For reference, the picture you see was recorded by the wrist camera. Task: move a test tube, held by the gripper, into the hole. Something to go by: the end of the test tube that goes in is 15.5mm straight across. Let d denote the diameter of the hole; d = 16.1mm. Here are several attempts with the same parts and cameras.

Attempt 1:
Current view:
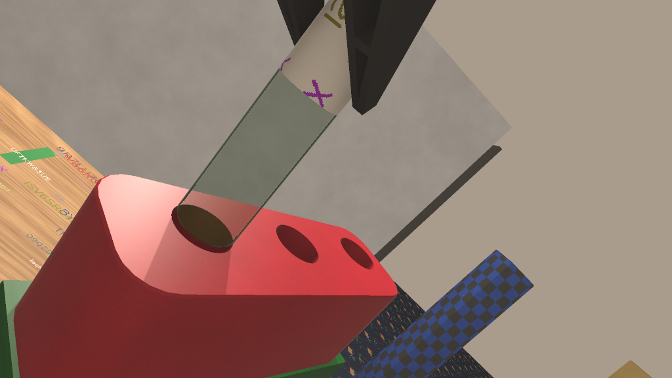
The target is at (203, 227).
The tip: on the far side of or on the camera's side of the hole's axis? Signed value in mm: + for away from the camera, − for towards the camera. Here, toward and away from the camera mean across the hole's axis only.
0.0
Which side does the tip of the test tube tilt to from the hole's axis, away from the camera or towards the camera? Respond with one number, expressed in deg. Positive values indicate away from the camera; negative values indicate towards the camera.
0.0
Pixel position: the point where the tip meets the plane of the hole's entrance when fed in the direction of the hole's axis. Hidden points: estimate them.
(203, 227)
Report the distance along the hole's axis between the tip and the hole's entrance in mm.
0.8 mm

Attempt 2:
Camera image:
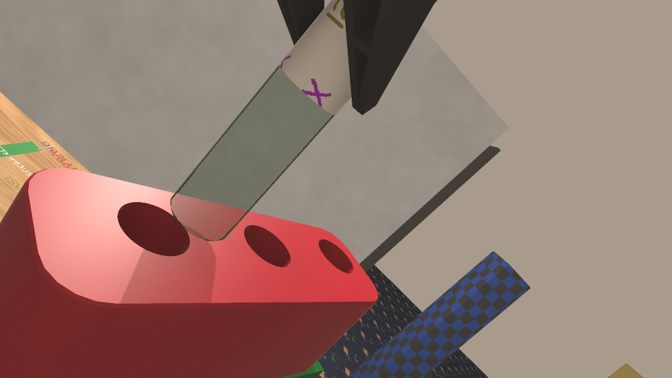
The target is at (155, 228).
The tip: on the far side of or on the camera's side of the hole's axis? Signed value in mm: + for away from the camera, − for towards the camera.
+7.8
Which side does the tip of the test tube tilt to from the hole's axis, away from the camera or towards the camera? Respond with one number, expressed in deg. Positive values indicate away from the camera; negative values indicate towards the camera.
+0.4
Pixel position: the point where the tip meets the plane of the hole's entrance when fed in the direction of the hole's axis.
(191, 228)
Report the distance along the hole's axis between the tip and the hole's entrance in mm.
3.1 mm

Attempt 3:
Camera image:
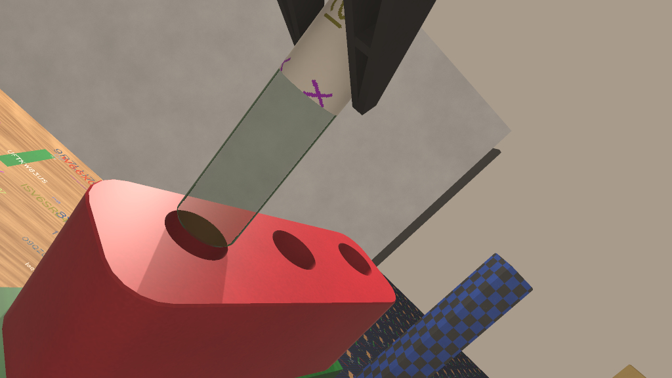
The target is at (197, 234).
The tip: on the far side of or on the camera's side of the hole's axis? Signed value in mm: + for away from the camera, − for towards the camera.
+2.2
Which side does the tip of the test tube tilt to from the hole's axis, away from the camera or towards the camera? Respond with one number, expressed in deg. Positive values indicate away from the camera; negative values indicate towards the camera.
+0.3
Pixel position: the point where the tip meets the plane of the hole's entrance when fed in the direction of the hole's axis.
(201, 230)
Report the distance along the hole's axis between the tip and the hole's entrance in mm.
1.7 mm

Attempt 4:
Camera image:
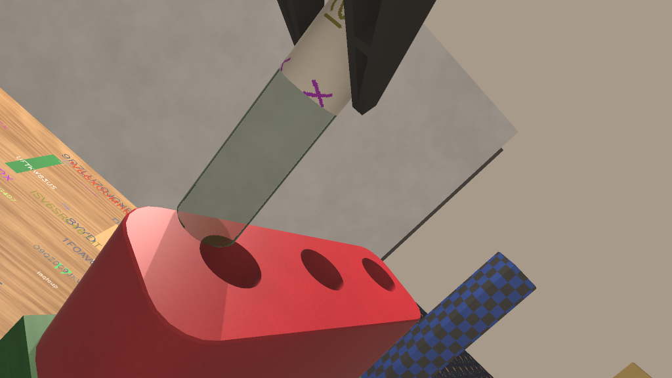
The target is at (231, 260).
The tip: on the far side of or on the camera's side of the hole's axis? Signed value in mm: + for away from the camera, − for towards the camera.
+5.3
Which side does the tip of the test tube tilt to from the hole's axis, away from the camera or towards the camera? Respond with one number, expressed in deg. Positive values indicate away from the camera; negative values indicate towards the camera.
0.0
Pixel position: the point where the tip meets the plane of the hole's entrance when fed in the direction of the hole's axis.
(205, 226)
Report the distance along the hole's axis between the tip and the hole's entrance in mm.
0.2 mm

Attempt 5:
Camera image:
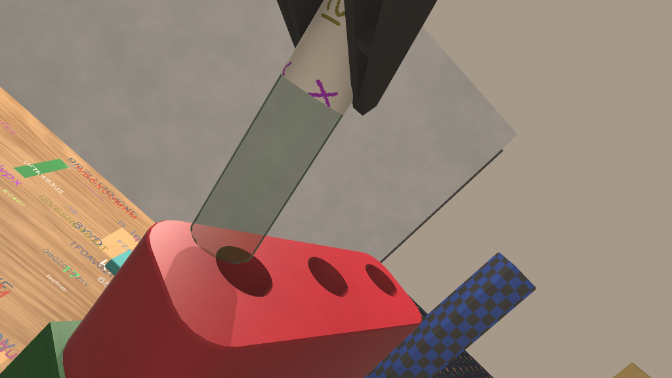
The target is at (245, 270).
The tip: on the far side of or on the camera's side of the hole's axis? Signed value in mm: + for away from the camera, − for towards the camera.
-3.3
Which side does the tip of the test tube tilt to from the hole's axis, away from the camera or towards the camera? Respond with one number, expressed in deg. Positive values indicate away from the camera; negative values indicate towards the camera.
-3.4
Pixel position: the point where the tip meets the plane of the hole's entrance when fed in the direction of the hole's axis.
(212, 254)
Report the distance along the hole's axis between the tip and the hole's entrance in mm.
3.5 mm

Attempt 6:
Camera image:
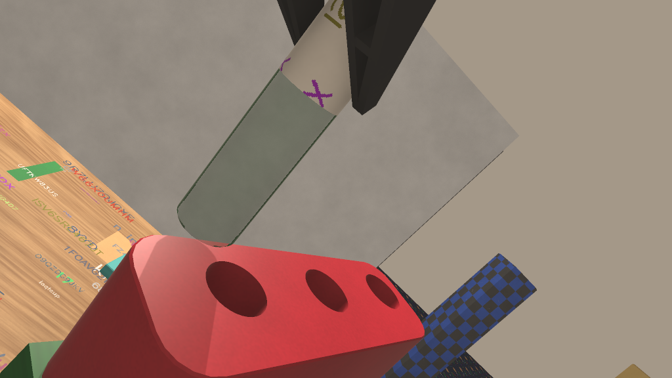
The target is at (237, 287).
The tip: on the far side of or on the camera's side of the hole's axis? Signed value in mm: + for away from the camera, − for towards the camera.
+6.7
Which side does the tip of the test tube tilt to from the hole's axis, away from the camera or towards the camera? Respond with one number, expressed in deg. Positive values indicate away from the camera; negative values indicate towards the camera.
0.0
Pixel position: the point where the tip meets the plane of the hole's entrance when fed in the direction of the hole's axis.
(196, 236)
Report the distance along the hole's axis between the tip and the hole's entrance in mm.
3.7 mm
